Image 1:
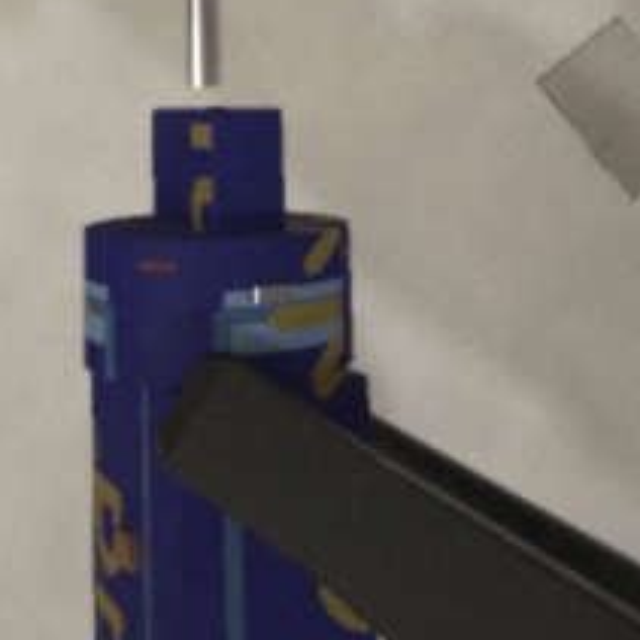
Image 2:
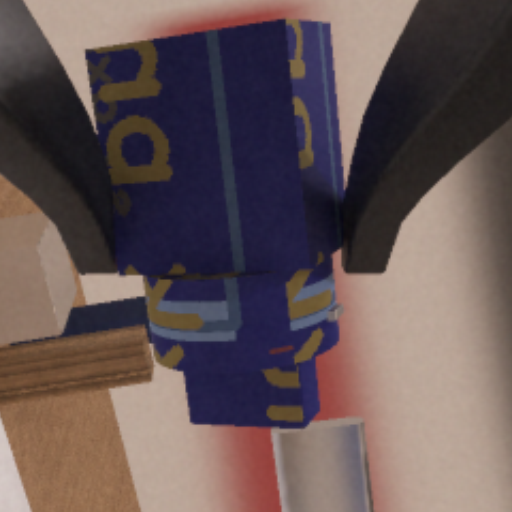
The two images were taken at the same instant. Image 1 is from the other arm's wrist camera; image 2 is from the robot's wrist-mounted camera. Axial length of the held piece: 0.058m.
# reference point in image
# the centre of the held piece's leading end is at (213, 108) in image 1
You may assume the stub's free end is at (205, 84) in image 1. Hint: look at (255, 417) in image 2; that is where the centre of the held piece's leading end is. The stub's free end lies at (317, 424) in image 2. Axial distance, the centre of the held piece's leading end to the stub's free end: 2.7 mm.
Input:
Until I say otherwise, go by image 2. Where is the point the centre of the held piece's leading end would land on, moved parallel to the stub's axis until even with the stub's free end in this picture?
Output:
(257, 433)
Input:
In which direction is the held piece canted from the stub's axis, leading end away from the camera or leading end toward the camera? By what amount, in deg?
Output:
0.3 degrees away
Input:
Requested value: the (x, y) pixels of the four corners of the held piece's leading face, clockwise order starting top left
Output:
(189, 424), (210, 406), (321, 410), (305, 430)
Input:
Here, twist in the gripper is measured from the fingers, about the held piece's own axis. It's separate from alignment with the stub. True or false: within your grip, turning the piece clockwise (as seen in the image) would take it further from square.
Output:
True
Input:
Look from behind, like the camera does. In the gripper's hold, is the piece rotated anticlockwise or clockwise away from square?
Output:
It's rotated clockwise by 21.9 degrees.
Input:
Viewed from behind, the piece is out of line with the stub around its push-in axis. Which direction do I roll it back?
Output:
Counterclockwise
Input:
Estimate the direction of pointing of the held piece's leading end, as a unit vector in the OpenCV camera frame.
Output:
[0.12, 0.97, 0.22]
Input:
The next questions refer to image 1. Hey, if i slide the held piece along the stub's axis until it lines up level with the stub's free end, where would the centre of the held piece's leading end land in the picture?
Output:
(212, 83)
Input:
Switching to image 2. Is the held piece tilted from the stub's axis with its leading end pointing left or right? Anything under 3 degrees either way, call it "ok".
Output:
ok
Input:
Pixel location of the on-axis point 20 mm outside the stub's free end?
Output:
(302, 303)
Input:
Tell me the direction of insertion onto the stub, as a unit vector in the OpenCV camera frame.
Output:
[0.14, 0.97, 0.22]
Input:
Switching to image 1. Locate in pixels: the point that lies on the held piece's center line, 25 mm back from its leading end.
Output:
(218, 350)
